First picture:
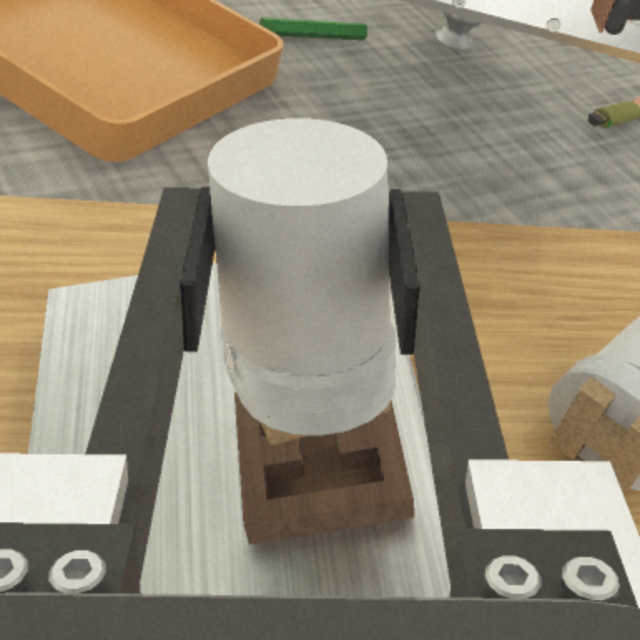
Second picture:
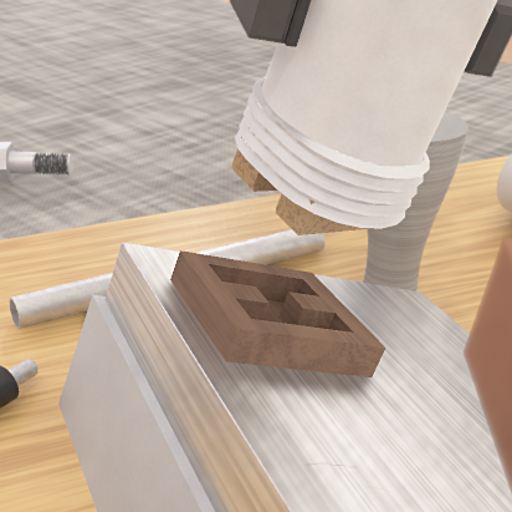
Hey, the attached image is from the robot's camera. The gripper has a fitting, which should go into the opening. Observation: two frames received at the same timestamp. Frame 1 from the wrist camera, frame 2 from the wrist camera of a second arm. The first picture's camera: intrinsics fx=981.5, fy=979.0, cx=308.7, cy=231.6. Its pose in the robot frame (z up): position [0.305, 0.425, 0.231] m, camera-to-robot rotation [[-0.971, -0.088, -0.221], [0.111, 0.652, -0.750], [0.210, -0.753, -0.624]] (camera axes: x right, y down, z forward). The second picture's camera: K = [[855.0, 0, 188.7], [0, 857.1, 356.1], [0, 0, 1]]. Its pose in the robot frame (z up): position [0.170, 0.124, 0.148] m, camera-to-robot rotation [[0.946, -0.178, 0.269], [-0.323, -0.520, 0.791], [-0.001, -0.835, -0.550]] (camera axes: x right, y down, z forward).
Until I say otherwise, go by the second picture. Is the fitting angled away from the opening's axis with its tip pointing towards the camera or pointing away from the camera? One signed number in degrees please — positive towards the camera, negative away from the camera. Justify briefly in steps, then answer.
If it were straight, the fitting would be seen about 77° from end-on
It's seen about 65° from end-on
Its tail end leans 77 - 65 = 12° towards the camera, so its tip points away from the camera
Final answer: -12
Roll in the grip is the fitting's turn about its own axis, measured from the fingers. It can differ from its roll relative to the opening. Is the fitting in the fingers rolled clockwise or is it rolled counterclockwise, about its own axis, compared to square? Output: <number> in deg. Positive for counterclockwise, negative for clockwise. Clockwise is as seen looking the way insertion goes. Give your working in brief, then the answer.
Across its tip, its midline runs from (277, 169) to (342, 231)
Square in the fingers, that would run from (293, 170) to (324, 230)
So it's rolled about 21° counterclockwise
Final answer: 21
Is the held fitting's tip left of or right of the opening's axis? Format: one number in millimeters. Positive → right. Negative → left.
-2.0
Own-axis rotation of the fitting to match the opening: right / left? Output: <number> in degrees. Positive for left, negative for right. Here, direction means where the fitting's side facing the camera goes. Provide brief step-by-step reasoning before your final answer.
Across its tip, its midline runs from (277, 169) to (342, 231)
Matched to the opening, that would run from (288, 170) to (329, 231)
So it's rolled about 15° right
Final answer: 15
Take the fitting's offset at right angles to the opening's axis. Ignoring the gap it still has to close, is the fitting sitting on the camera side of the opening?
No
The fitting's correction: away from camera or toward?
Toward the camera.
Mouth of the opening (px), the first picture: (318, 441)
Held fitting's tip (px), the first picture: (309, 392)
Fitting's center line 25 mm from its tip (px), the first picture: (304, 298)
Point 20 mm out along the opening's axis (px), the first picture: (309, 388)
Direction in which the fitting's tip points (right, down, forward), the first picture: [0.04, 0.86, 0.51]
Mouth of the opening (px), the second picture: (279, 297)
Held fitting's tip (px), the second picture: (308, 199)
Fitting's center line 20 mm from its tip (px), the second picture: (342, 118)
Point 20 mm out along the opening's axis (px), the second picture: (310, 219)
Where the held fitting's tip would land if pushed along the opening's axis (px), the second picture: (273, 290)
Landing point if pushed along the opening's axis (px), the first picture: (320, 454)
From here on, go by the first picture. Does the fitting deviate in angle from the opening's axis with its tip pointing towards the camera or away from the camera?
Towards
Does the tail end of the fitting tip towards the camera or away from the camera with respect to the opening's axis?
Away
